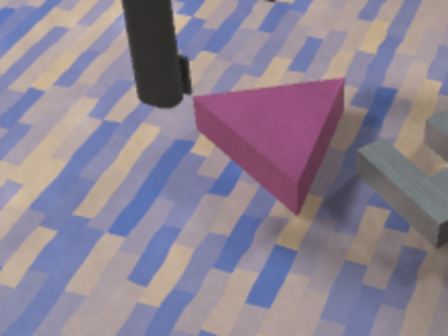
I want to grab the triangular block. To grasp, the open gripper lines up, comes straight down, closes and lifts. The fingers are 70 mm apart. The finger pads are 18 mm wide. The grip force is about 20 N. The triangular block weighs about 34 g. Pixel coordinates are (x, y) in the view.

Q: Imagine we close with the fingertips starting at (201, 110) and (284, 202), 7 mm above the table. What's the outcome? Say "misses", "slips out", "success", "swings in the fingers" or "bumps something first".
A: bumps something first
